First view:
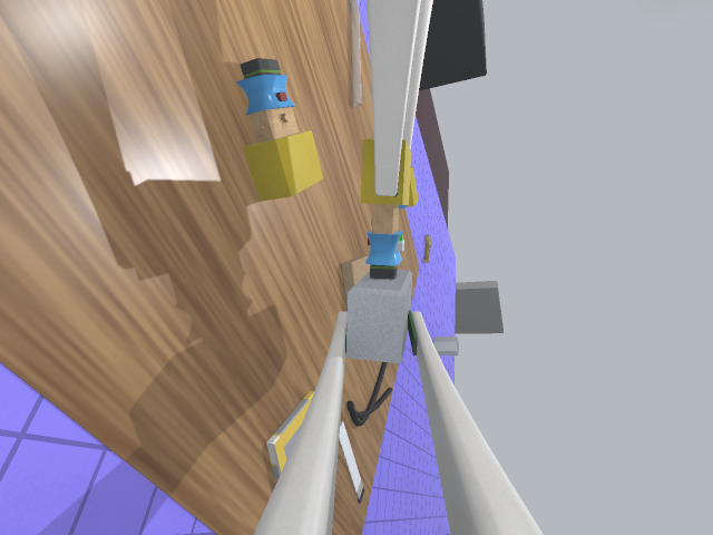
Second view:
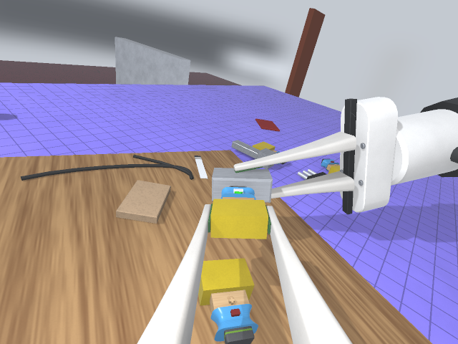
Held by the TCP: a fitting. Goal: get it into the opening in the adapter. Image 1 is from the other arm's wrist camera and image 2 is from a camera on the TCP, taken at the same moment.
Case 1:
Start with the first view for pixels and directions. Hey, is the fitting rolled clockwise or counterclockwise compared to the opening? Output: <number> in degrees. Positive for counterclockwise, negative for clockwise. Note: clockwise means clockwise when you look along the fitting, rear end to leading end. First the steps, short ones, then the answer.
Across its leading end, its midline runs from [372, 274] to [395, 276]
Matched to the opening, that would run from [372, 274] to [395, 276]
So it's rolled about 0°
=> 0
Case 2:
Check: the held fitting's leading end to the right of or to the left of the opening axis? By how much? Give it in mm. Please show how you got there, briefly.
Leading end at [383, 275], opening at [383, 276]
Gap along the axis ≈ 0.3 mm
Pushed straight in, it lands at [383, 276]
Its miss has a component of 0.0 px left
Scale that way ≈ 2.41 px/mm
Offset = 0.0 / 2.41 = 0.0 mm
=> 0.0 mm
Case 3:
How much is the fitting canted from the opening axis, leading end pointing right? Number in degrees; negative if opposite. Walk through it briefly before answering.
Leading end at [383, 275]
30 mm back along its center line: [387, 202]
If it were straight, that would be at [387, 202]
The difference has a component of 0.0 px right
At about 2.49 px/mm, that's 0.0 / 2.49 = 0.0 mm
Its rear end leans asin(0.0 / 30) = 0° that way
=> 0
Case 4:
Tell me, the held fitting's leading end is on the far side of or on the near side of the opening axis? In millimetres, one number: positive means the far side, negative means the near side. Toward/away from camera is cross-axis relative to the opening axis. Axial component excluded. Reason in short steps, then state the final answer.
The first view: leading end at [383, 275], opening at [383, 276]
The second view: leading end at [237, 192], opening at [237, 191]
Let g be the gap along the axis, d the offset away from the first view's camera, and s the offset to the right in the first view
s ≈ 0.0 mm
In the first view it looks 0.3 mm out along the axis: 0.98 g + 0.18 d = 0.3
In the second view it looks 0.0 mm across the axis (right is positive): -1.0 d - 0.05 s = 0.0
Solving: g = 0.3 mm, d = 0.0 mm
=> 0.0
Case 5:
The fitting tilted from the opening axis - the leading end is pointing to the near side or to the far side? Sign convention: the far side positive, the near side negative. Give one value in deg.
0
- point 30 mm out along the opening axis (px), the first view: [387, 203]
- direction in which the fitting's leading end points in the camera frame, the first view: [-0.03, 0.98, 0.17]
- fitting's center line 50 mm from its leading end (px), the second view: [239, 226]
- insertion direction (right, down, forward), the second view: [0.00, -0.34, 0.94]
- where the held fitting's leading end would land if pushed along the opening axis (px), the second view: [237, 191]
